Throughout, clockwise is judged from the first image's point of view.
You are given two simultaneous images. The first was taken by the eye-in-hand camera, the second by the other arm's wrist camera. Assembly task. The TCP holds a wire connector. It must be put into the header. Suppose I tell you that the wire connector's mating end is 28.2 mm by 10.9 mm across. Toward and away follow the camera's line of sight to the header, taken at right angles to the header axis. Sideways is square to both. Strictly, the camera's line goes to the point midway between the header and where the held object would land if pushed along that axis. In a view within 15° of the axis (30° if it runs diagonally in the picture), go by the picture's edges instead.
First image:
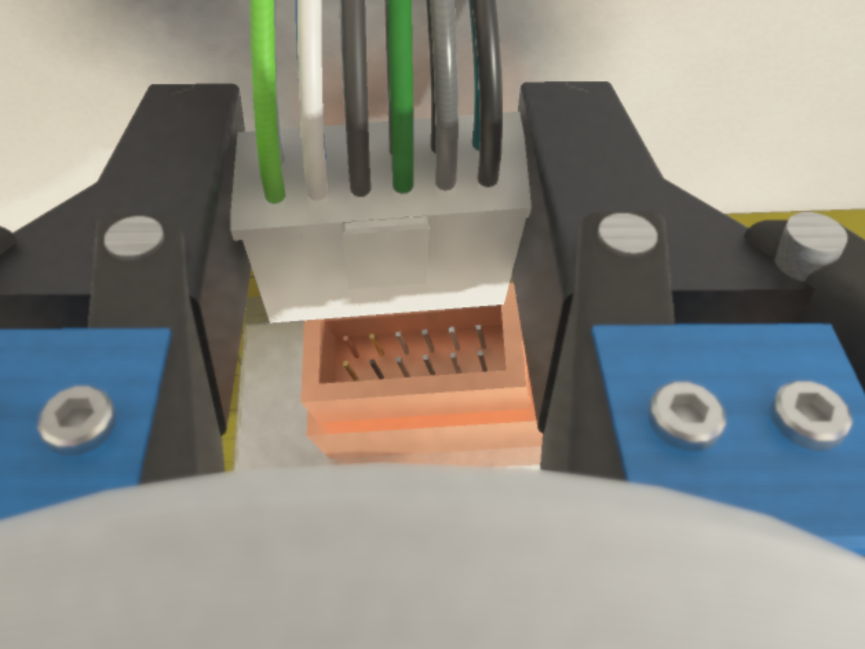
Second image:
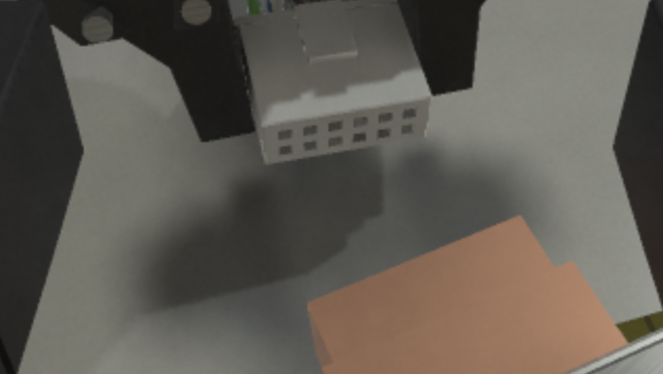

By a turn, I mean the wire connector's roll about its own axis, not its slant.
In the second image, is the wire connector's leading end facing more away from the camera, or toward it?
Toward
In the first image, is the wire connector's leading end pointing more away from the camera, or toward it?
Away
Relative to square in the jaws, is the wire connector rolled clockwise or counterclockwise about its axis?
Counterclockwise
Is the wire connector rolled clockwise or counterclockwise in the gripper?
Counterclockwise
